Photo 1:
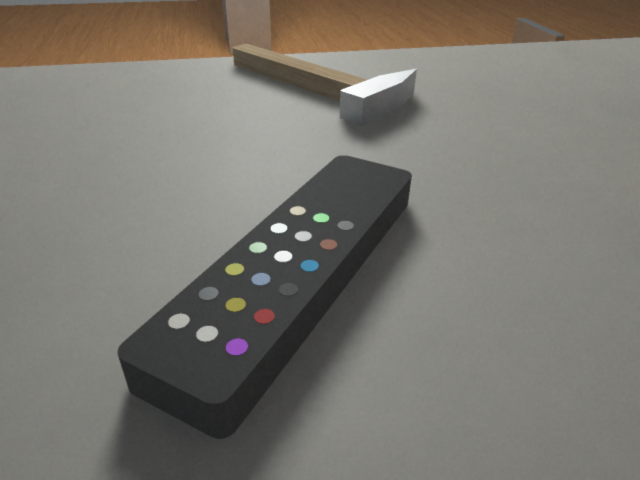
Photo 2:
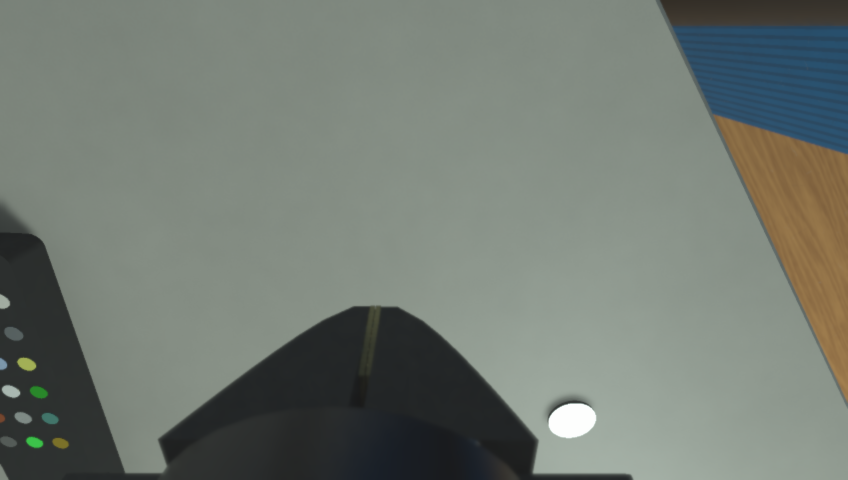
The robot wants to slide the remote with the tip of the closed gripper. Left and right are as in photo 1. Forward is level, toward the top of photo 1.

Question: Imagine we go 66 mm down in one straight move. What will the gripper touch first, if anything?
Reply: Nothing
